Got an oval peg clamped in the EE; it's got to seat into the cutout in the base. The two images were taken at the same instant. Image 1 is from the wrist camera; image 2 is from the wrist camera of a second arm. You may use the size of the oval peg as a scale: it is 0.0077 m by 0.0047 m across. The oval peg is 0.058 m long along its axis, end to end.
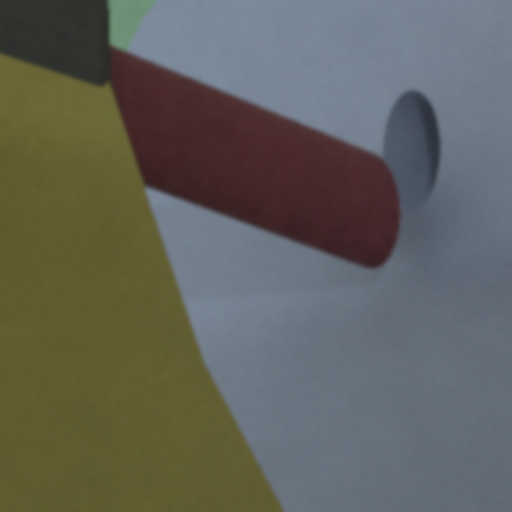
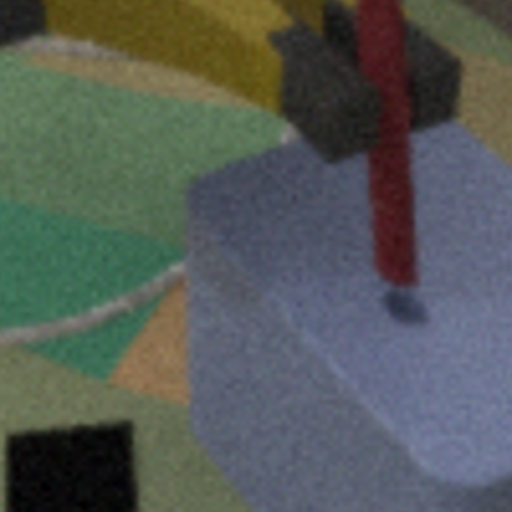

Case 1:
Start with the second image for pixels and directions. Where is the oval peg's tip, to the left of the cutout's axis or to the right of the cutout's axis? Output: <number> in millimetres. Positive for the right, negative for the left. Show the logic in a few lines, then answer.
Tip at (396, 271), cutout at (405, 307)
Gap along the axis ≈ 2.6 mm
Pushed straight in, it lands at (395, 286)
Its miss has a component of 10.3 px to the left
Scale that way ≈ 7.28 px/mm
Offset = 10.3 / 7.28 = 1.4 mm
Answer: -1.4
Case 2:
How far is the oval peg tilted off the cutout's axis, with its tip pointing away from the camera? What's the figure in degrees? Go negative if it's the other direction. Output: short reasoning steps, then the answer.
If it were straight, the oval peg would be seen about 50° from end-on
It's seen about 48° from end-on
Its back end leans 50 - 48 = 2° nearer to the camera, so its tip points further from the camera
Answer: 2
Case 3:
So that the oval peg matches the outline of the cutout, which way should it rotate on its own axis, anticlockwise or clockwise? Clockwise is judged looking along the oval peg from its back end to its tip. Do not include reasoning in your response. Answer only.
Clockwise
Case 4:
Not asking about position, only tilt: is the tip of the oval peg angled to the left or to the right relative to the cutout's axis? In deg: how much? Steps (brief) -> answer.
Tip at (396, 271)
30 mm back along its center line: (385, 95)
If it were straight, that would be at (405, 92)
The difference has a component of 20.2 px to the left
At about 7.71 px/mm, that's 20.2 / 7.71 = 2.6 mm
Its back end leans asin(2.6 / 30) = 5° that way, so its tip points to the right
Answer: Right, 5°
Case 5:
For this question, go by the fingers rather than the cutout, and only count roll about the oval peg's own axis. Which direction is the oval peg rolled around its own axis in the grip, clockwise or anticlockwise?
Anticlockwise
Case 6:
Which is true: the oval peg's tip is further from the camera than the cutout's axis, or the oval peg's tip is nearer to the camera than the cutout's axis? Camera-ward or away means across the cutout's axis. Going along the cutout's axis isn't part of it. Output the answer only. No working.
Further
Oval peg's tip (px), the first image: (368, 209)
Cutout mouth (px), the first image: (410, 149)
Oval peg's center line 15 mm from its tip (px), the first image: (155, 126)
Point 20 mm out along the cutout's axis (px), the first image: (113, 41)
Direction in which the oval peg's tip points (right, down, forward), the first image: [0.83, 0.32, 0.46]
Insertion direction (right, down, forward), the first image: [0.87, 0.30, 0.38]
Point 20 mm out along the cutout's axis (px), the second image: (411, 190)
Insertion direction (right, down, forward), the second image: [-0.04, 0.87, 0.48]
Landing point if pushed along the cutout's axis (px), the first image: (405, 221)
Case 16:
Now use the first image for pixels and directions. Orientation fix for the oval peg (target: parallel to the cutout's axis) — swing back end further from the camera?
Yes
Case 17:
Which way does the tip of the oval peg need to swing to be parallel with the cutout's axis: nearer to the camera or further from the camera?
Nearer
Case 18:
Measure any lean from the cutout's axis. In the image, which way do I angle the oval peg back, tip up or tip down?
Tip up
